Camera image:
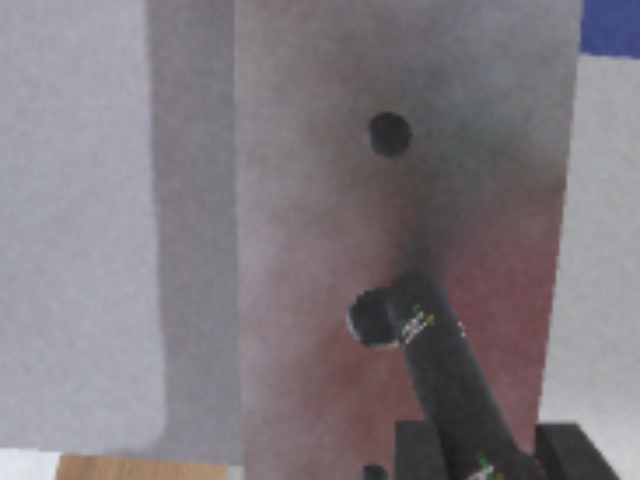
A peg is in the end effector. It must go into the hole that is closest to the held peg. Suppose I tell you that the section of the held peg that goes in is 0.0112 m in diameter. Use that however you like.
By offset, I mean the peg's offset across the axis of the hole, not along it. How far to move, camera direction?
6.8 mm away from the camera.

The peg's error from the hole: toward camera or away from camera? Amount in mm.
Toward camera, 6.8 mm.

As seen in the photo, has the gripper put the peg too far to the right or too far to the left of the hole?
It has put it too far to the right.

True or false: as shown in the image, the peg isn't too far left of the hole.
True

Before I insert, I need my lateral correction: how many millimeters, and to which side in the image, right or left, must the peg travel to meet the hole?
6.4 mm, left

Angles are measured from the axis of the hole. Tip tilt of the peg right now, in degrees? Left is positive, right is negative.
+10°

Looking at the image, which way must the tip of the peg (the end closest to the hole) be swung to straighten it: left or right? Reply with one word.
right

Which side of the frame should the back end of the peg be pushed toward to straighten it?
Left
